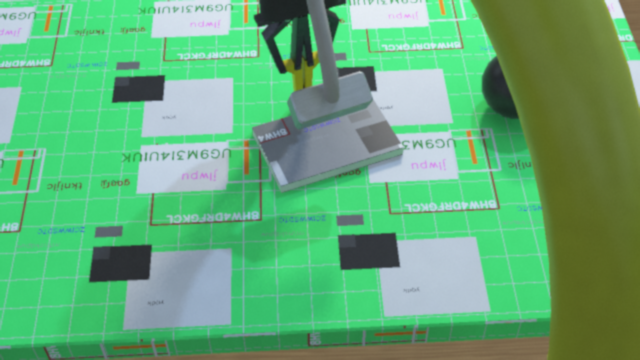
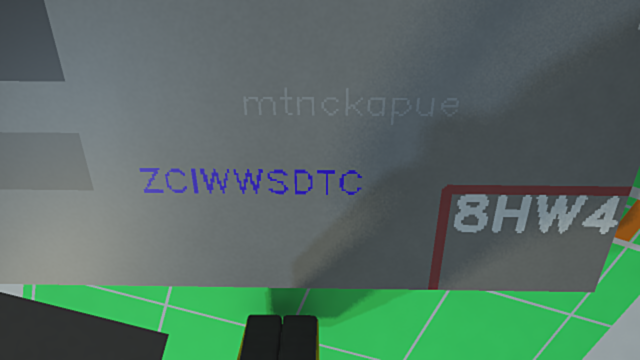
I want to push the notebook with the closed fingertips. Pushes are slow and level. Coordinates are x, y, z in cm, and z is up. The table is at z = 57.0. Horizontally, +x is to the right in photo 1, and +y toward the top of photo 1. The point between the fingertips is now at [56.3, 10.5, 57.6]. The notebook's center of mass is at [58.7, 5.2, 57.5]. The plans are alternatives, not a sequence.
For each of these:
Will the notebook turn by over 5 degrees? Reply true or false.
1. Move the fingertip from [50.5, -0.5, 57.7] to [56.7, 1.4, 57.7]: true
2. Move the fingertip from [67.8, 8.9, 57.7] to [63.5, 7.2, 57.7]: false
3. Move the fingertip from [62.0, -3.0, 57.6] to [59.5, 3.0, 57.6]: false
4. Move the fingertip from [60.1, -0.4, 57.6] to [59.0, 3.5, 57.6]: false
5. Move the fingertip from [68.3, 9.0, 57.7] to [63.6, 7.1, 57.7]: false
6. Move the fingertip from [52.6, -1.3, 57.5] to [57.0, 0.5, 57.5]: true
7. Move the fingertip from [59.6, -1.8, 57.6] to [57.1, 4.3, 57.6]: true
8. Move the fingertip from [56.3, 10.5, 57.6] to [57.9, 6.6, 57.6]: false
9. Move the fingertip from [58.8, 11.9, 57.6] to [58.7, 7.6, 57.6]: false
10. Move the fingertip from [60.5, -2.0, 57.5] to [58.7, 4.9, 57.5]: false
